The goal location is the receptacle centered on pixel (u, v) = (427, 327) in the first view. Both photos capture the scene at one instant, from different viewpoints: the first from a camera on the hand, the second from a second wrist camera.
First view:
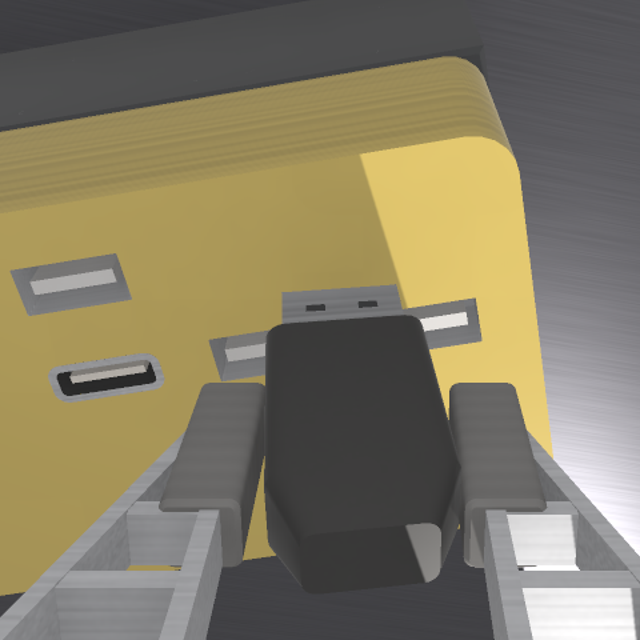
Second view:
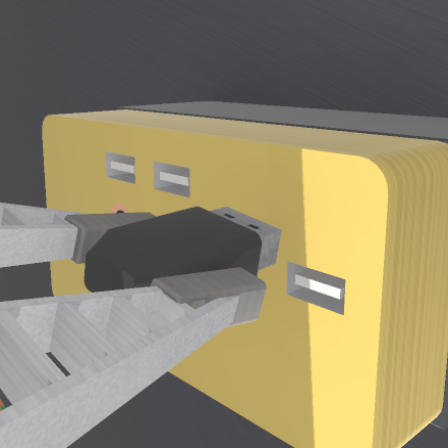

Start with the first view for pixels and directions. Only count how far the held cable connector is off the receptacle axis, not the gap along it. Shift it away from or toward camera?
Away
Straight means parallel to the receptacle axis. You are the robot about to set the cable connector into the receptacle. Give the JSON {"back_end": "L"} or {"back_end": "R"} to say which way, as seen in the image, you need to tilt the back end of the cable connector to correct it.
{"back_end": "L"}
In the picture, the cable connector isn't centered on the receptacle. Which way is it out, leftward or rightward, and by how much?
Leftward, 11.8 mm
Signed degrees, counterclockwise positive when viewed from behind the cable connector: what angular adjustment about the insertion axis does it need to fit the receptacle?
+9.6
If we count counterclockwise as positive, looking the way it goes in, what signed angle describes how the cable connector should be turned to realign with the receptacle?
9.6°
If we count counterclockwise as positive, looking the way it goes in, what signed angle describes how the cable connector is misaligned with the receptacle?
-9.6°
